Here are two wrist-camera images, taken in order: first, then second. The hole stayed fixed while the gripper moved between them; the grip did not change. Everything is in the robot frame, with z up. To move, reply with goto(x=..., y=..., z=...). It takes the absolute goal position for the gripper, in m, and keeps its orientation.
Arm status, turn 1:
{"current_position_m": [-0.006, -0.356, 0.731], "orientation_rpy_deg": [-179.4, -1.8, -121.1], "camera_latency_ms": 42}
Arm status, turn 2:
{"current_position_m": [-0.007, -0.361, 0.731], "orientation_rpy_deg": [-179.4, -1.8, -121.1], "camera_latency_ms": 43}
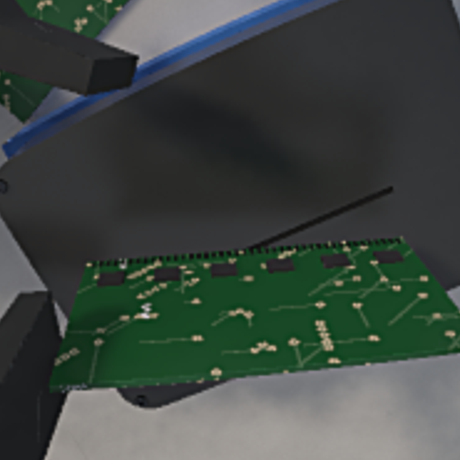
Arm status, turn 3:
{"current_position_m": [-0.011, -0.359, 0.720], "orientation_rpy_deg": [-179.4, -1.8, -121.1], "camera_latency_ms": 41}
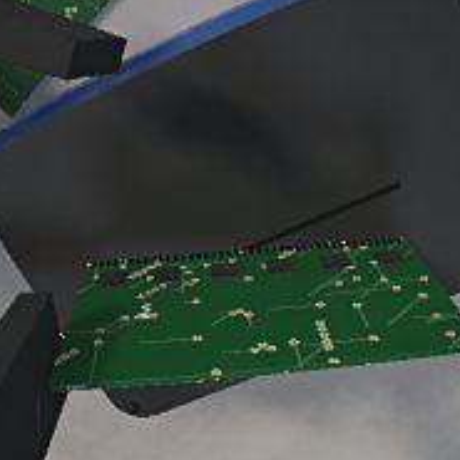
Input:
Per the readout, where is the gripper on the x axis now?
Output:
-0.011
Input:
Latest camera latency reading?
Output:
41 ms
